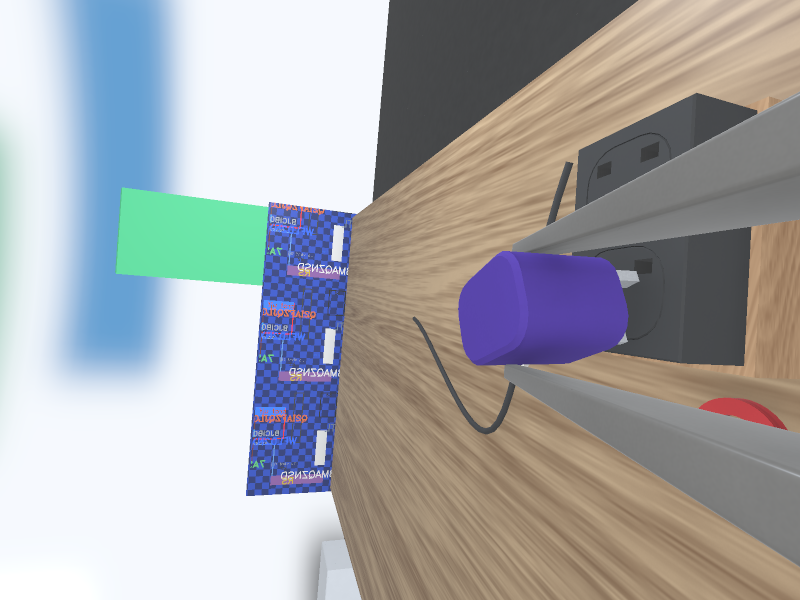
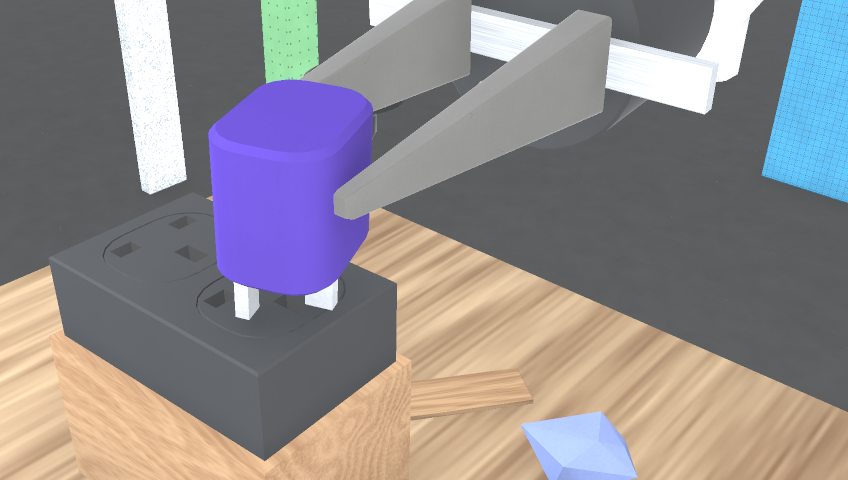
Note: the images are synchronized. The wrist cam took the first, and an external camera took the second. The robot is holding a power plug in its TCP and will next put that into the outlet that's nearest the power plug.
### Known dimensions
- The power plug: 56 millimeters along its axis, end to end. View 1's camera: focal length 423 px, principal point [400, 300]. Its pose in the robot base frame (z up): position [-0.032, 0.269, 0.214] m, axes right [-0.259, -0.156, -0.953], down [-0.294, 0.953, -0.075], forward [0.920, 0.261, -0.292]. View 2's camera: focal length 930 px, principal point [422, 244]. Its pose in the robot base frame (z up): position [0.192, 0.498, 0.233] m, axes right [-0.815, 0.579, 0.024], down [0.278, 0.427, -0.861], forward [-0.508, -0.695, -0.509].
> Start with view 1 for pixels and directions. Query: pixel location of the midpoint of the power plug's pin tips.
[616, 314]
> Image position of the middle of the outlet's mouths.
[617, 293]
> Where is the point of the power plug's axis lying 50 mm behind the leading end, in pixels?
[500, 311]
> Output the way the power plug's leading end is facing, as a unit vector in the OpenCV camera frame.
[0.96, 0.03, 0.29]
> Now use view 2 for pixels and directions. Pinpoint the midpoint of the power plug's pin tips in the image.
[296, 298]
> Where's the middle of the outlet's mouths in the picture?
[272, 293]
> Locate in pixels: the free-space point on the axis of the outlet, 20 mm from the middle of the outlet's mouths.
[268, 232]
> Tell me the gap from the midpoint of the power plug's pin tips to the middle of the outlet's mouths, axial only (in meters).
0.0010 m
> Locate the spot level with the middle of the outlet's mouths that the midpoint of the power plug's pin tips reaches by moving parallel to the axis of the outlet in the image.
[296, 301]
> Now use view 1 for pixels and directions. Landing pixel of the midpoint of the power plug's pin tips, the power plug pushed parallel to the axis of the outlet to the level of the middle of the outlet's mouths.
[618, 314]
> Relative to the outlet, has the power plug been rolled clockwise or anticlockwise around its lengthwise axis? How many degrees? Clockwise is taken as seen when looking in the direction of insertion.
anticlockwise, 21°
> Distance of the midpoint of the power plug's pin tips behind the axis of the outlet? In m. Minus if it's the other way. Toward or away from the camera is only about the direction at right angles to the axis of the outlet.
-0.0018
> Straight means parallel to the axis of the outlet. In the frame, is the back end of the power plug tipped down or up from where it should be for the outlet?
down
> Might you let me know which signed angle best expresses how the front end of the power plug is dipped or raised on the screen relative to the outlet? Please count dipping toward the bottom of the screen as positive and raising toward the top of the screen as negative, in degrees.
-3°
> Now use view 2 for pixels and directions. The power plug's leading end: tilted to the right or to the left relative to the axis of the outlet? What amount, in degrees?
left, 2°
